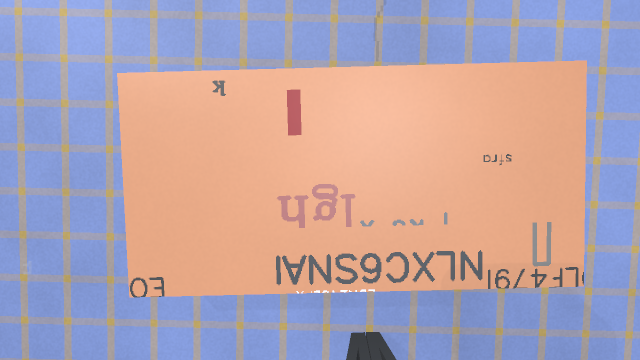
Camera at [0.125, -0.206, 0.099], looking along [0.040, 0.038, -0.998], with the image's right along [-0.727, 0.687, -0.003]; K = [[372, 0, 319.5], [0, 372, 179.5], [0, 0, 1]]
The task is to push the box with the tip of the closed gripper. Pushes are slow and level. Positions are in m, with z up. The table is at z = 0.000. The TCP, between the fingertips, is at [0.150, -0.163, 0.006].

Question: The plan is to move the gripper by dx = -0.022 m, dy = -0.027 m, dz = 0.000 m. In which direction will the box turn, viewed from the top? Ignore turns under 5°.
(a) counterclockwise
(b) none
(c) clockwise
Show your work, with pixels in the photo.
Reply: The push goes from [365, 348] to [355, 215].
In the photo, it goes mostly up.
The center of mass is at [349, 178].
The push's line passes through the center of mass.
Pushing up, through the center of mass, slides it with almost no turn.
Answer: b
